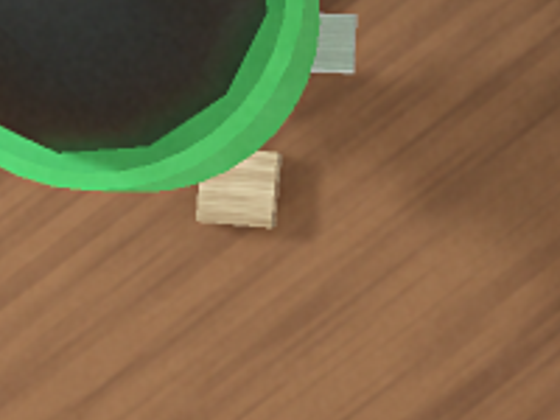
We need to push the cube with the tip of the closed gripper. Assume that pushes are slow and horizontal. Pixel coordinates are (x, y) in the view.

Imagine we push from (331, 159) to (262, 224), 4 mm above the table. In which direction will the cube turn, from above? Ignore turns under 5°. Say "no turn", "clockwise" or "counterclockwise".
clockwise
